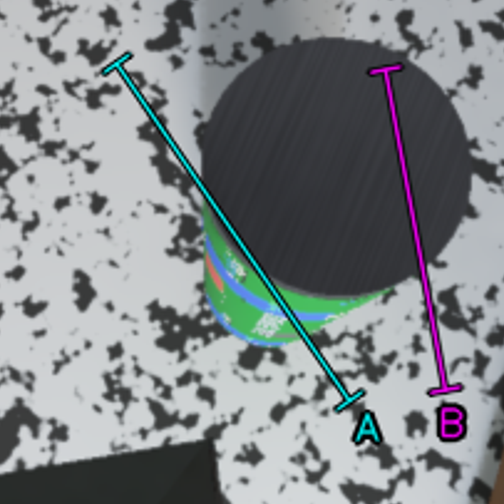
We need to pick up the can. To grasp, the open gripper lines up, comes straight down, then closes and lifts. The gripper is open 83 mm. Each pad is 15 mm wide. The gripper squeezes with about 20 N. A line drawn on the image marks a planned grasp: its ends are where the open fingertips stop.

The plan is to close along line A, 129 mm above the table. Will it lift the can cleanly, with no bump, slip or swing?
No.
